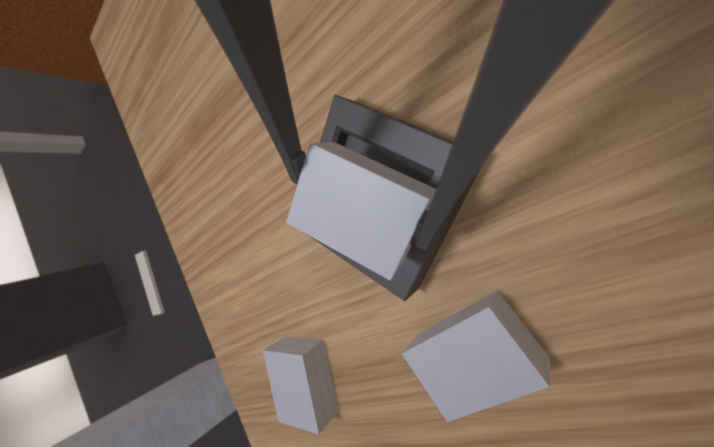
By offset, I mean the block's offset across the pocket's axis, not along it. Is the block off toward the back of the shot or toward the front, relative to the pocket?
Toward the front
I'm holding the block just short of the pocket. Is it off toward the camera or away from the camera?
It's off toward the camera.
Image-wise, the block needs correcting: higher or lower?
Higher
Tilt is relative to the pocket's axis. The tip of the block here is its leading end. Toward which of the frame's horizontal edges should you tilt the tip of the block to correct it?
Toward the bottom edge
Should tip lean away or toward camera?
toward
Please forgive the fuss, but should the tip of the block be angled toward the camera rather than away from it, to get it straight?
Yes
